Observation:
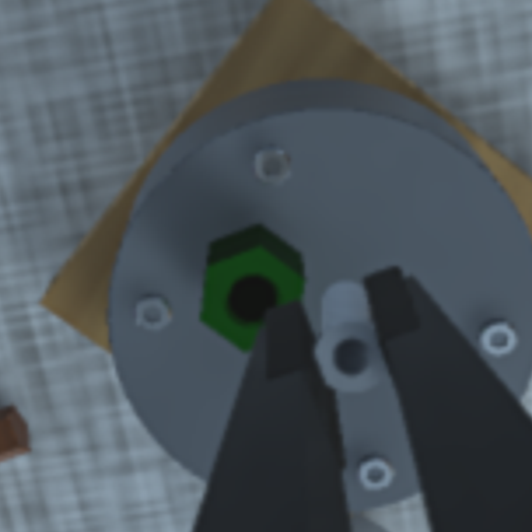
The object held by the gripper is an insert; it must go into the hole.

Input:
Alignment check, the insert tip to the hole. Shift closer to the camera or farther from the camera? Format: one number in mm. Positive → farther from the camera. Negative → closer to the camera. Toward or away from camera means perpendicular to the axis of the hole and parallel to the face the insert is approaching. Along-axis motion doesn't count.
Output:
+5.0
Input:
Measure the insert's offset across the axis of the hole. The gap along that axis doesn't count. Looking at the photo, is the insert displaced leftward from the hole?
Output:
No
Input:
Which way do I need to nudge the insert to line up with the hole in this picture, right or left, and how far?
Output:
Left, 13.2 mm
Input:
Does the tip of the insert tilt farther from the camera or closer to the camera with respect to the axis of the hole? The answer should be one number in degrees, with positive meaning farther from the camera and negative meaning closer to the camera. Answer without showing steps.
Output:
+6
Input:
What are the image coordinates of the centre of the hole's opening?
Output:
[252, 300]
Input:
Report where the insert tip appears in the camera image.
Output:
[345, 304]
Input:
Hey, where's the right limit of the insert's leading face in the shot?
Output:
[369, 302]
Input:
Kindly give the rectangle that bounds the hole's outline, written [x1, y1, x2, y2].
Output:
[227, 277, 277, 323]
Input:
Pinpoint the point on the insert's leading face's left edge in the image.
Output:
[321, 306]
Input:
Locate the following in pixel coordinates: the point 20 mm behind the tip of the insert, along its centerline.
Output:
[350, 348]
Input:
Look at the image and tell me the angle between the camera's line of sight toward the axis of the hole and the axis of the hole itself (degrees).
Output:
21°
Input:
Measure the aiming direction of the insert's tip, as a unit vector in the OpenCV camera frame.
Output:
[0.07, -0.21, 0.98]
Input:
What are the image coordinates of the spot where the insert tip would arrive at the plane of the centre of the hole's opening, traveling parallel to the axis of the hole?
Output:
[336, 261]
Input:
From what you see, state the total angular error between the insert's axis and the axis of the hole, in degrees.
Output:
6°
